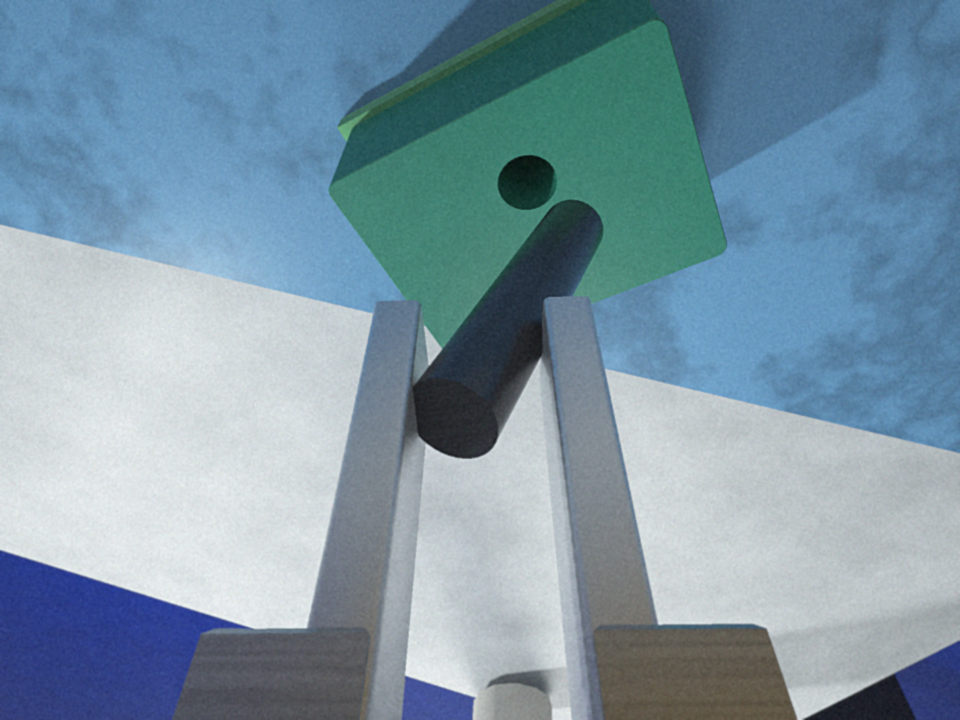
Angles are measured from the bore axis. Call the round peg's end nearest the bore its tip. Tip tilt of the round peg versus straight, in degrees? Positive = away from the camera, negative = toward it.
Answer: +12°
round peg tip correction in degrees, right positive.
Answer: -18
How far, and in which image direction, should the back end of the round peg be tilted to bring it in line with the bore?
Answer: 18° to the right
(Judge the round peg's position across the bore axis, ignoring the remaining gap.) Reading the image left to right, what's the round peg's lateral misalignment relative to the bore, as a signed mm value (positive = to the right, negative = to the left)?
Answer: +11.1 mm
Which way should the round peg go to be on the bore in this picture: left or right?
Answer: left
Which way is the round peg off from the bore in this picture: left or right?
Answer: right
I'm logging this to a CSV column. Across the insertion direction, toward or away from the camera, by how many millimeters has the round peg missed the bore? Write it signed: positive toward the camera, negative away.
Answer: 5.9
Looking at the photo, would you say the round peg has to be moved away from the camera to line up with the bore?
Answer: Yes
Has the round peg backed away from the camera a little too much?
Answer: No
